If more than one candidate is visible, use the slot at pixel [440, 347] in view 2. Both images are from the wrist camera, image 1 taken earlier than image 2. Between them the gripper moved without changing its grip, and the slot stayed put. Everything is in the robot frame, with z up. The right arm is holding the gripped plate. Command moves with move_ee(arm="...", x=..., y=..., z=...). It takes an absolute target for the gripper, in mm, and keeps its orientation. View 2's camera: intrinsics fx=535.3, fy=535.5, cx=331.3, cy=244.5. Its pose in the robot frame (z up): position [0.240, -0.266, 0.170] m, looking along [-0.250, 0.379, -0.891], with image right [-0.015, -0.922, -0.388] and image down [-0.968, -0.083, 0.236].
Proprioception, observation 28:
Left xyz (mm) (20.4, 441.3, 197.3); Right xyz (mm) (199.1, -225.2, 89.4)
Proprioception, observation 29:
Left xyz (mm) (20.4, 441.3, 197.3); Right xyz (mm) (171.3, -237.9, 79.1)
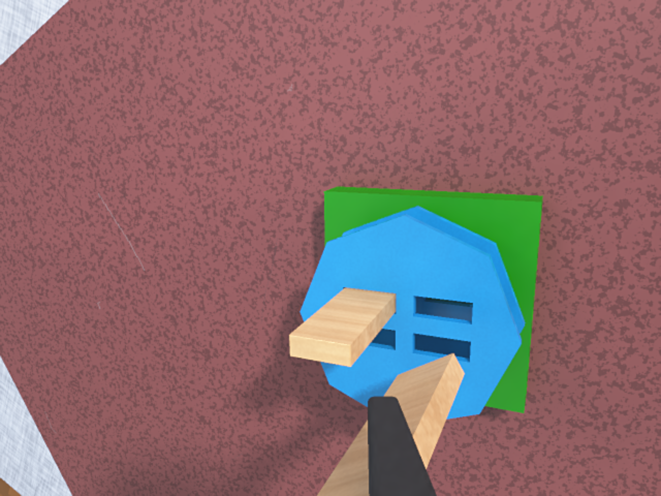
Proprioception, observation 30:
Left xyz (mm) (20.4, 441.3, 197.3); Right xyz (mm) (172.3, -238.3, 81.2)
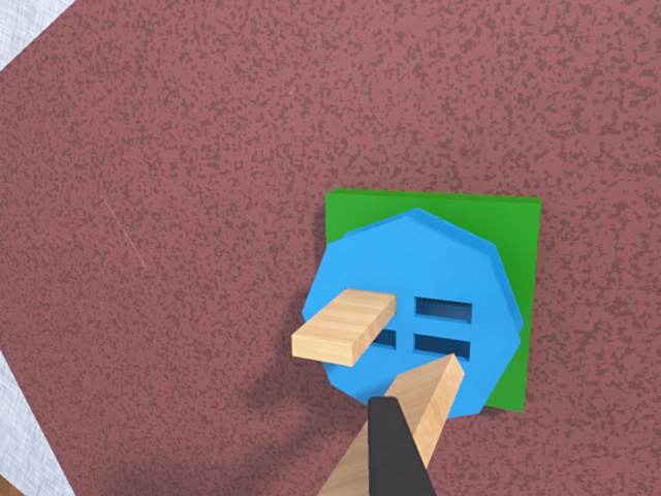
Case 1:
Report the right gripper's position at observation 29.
(171.3, -237.9, 79.1)

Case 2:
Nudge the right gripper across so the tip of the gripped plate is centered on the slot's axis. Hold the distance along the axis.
move_ee(arm="right", x=167.7, y=-235.7, z=81.2)

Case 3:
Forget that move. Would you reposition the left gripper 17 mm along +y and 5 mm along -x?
move_ee(arm="left", x=15.4, y=458.3, z=197.3)
